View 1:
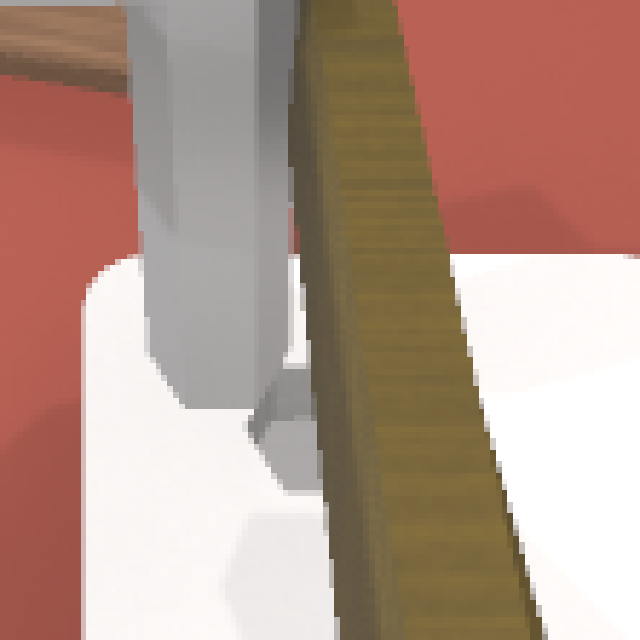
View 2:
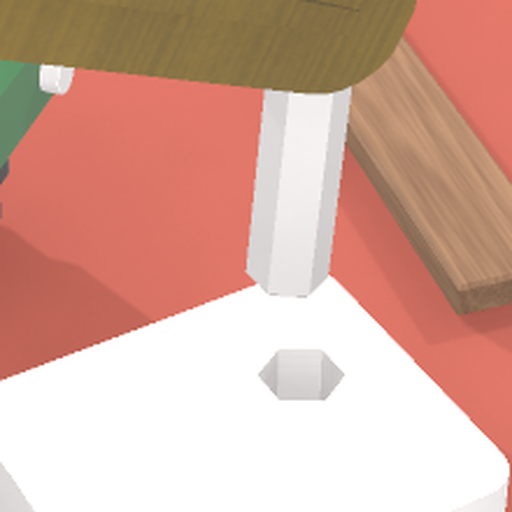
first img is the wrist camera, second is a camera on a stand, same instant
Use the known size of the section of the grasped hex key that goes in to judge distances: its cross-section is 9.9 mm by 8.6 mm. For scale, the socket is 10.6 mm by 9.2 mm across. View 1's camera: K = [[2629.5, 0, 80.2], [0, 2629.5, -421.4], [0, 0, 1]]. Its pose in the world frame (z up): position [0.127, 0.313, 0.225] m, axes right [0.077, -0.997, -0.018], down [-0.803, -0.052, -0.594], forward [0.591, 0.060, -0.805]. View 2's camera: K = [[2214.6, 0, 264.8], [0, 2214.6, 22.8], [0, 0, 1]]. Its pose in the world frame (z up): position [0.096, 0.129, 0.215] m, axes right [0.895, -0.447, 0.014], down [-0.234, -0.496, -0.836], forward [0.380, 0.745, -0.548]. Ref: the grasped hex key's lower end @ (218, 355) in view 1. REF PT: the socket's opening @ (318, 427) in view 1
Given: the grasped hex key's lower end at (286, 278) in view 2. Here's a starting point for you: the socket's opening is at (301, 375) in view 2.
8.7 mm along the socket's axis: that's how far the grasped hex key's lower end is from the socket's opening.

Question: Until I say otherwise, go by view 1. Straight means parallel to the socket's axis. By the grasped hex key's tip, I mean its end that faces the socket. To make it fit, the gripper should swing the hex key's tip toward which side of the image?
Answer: Left
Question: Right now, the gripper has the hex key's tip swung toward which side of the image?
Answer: Right
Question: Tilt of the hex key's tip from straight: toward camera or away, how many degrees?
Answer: Toward, 6°
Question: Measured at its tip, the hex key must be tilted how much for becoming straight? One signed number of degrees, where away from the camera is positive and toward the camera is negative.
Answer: +6°
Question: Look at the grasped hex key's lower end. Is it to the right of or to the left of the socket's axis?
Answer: left
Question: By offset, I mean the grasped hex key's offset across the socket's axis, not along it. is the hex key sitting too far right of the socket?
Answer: no
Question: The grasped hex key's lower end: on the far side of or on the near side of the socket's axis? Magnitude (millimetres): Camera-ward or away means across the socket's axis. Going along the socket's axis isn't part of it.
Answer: 1 mm to the far side
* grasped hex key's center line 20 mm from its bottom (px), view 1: (215, 213)
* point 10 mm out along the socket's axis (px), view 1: (326, 379)
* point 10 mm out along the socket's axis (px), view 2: (303, 311)
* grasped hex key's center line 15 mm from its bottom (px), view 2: (298, 173)
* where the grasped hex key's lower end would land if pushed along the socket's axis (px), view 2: (285, 333)
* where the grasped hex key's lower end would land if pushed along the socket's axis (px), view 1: (216, 397)
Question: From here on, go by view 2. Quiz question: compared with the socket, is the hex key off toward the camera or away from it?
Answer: Away from it
